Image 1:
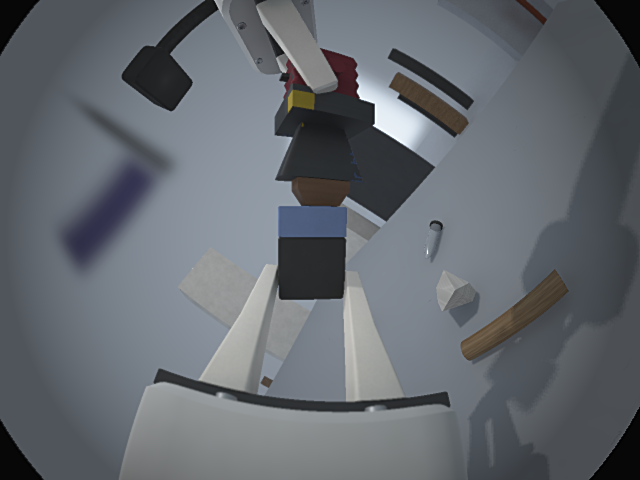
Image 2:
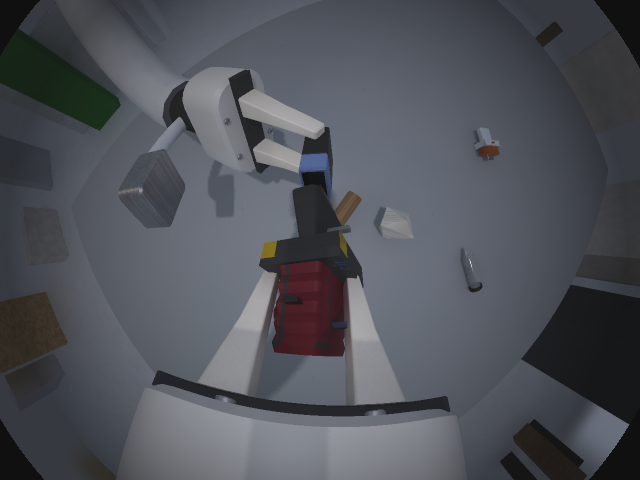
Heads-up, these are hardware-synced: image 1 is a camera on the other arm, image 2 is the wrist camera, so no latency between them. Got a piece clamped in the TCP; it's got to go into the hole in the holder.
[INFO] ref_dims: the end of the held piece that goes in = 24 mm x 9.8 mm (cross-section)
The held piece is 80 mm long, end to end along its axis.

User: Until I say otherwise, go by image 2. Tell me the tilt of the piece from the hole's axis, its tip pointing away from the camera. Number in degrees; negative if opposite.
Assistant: 0.3
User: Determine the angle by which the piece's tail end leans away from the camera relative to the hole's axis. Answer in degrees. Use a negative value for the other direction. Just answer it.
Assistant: -0.3
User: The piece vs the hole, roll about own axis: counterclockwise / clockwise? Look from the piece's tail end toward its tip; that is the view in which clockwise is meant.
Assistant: Counterclockwise
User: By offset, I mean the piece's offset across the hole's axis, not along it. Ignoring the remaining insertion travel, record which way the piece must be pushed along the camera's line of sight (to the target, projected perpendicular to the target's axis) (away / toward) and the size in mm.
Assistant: Toward, 3.6 mm
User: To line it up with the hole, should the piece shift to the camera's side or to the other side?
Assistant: the camera's side
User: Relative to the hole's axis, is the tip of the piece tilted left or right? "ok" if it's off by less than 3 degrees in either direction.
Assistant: ok
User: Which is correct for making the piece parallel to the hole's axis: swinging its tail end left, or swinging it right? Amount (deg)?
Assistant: Left, 1.4 degrees
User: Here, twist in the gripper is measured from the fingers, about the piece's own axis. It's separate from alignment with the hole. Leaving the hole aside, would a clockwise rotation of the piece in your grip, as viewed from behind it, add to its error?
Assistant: No
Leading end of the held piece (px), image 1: (320, 206)
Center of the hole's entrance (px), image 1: (311, 206)
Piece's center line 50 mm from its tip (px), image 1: (321, 104)
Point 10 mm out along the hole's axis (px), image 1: (312, 183)
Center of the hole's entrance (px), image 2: (315, 189)
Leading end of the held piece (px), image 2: (320, 194)
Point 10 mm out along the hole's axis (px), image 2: (314, 203)
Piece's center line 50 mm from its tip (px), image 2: (315, 284)
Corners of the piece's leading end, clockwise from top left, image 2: (309, 186), (320, 184), (330, 202), (320, 204)
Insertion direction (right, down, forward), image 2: [0.07, -0.86, 0.50]
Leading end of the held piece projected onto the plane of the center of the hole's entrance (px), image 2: (320, 194)
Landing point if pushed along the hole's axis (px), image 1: (320, 207)
